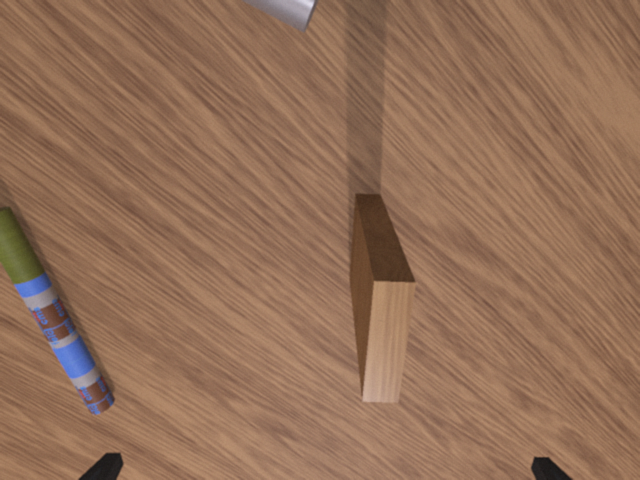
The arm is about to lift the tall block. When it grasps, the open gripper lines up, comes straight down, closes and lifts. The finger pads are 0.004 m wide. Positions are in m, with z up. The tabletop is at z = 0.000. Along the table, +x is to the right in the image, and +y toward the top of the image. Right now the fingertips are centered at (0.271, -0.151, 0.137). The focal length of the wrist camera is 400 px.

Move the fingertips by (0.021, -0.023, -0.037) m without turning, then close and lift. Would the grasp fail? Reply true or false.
true
